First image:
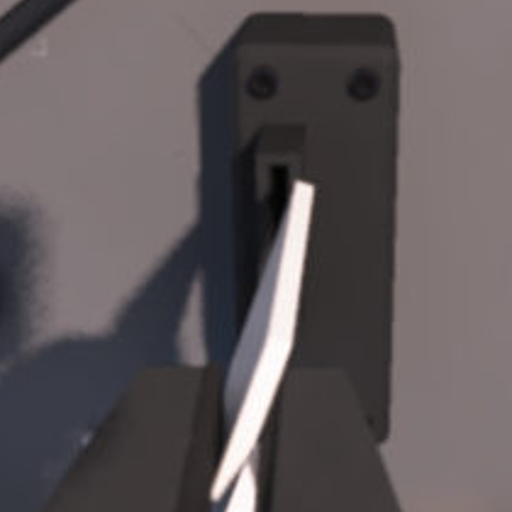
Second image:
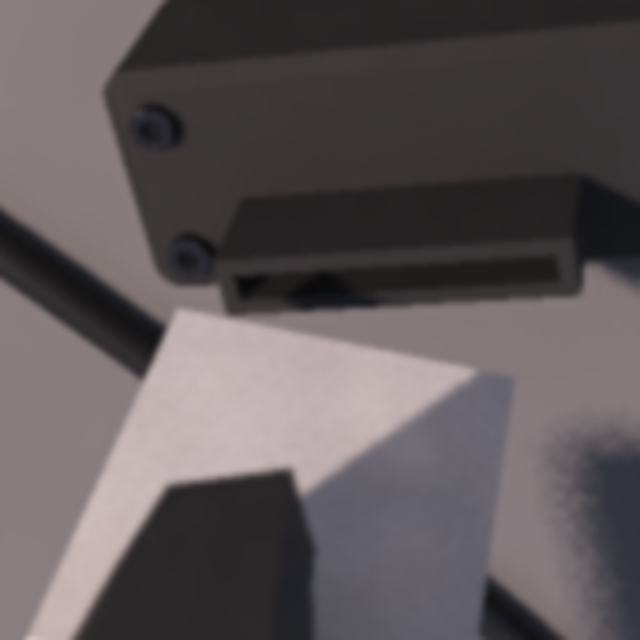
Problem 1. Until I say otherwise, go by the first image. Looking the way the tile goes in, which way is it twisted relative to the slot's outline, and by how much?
Clockwise, 18°
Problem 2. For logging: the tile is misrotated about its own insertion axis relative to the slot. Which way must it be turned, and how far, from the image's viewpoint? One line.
counterclockwise 18 degrees
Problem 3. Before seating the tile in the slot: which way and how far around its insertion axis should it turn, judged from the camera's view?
counterclockwise 18°
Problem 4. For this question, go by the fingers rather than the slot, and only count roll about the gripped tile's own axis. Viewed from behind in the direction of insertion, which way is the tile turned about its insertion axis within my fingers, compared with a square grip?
Clockwise
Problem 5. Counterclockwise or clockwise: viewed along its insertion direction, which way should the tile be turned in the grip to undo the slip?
It should be turned counterclockwise in the grip.
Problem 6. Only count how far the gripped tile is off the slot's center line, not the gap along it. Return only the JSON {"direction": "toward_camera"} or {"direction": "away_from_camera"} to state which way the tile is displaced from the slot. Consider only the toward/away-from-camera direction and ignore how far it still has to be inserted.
{"direction": "toward_camera"}
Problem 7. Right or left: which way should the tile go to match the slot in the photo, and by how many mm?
Right, 0.9 mm
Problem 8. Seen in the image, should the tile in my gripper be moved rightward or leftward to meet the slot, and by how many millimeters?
Rightward, 0.9 mm
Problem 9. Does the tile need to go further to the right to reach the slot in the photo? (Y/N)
Y
